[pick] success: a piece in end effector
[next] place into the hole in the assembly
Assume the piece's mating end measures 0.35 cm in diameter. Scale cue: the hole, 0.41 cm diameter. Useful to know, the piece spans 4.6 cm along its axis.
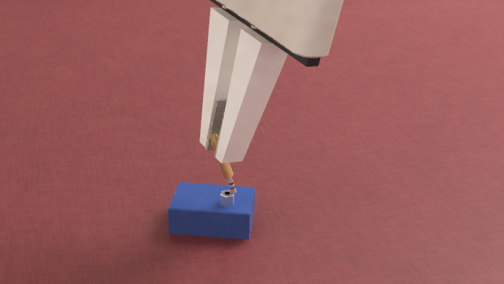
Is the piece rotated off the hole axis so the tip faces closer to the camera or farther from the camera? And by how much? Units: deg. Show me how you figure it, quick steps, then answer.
Tip at [234, 192]
30 mm back along its center line: [221, 155]
If it were straight, that would be at [235, 153]
The difference has a component of 0.1 px farther from the camera
At about 0.68 px/mm, that's 0.1 / 0.68 = 0.1 mm
Its tail end leans asin(0.1 / 30) = 0° that way
Answer: 0 degrees
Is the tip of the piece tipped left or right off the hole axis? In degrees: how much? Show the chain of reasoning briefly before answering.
Tip at [234, 192]
30 mm back along its center line: [221, 155]
If it were straight, that would be at [235, 153]
The difference has a component of 14.0 px left
At about 1.49 px/mm, that's 14.0 / 1.49 = 9.4 mm
Its tail end leans asin(9.4 / 30) = 18° that way, so its tip points right
Answer: right, 18 degrees
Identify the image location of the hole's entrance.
[227, 193]
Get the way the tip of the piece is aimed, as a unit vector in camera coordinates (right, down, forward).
[0.30, 0.87, 0.38]
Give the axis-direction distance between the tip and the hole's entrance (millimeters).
0.5 mm
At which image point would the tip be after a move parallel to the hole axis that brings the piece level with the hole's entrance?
[234, 193]
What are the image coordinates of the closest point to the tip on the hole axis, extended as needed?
[227, 192]
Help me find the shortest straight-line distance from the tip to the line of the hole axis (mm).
5.0 mm
